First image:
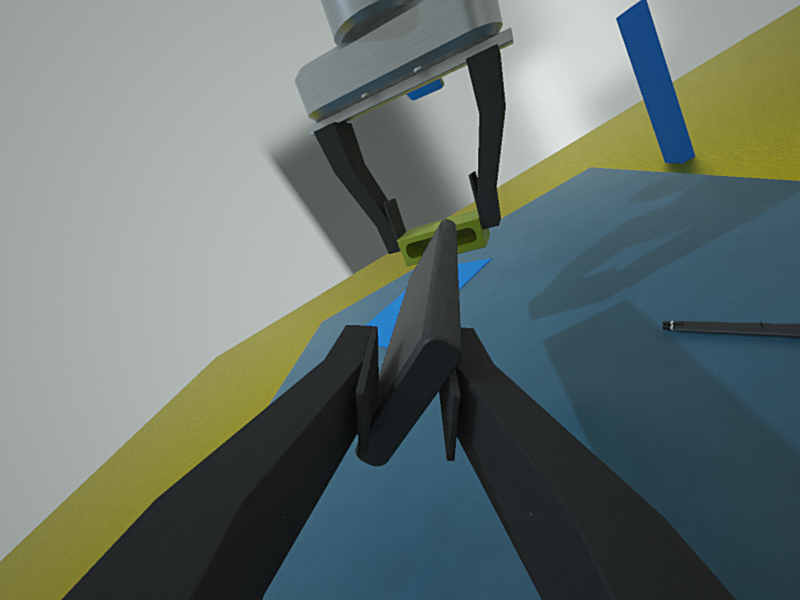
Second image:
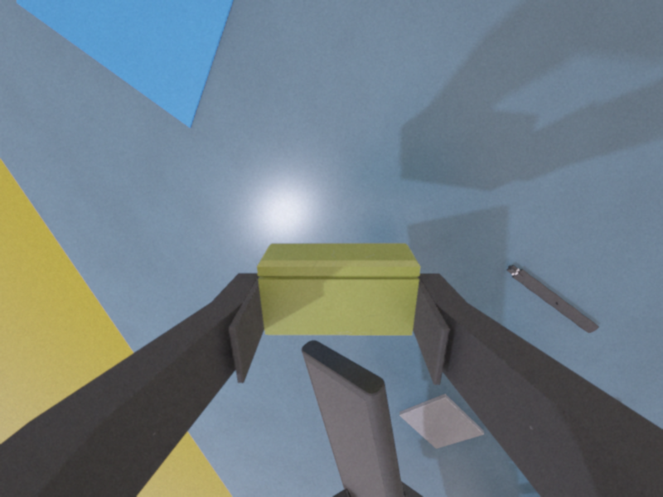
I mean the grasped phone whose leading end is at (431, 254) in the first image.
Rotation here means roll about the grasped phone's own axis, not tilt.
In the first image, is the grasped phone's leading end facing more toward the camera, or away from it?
away
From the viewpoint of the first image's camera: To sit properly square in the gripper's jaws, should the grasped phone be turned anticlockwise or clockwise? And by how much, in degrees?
anticlockwise, 26.0°
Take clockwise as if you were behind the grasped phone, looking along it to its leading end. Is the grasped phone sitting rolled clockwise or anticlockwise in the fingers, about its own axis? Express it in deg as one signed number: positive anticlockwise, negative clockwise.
-26.0
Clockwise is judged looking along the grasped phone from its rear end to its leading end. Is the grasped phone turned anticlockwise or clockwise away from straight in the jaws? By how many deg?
clockwise, 26.0°
